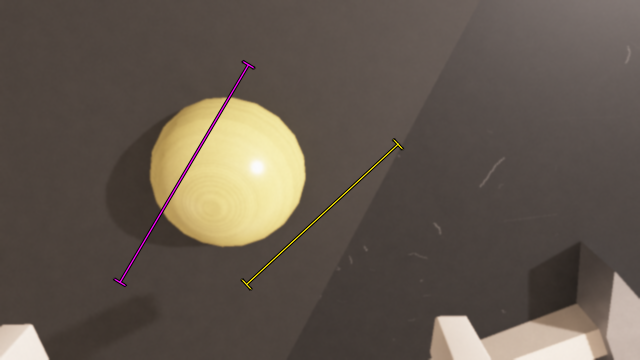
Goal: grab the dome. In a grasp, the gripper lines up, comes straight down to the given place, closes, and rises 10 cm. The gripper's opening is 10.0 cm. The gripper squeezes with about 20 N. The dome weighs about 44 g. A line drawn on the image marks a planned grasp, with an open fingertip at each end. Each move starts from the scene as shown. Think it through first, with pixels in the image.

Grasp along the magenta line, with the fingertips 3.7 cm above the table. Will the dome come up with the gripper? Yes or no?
Open fingertips: [119, 282] and [248, 64]
Way in: clear.
Between the pads: nothing. They close 0.5 cm short of it.
Answer: No

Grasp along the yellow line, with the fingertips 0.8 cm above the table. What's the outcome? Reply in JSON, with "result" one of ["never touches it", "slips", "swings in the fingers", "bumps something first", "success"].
Open fingertips: [246, 284] and [398, 144]
Way in: clear.
Between the pads: nothing. They close 0.3 cm to the side of it.
Answer: {"result": "never touches it"}
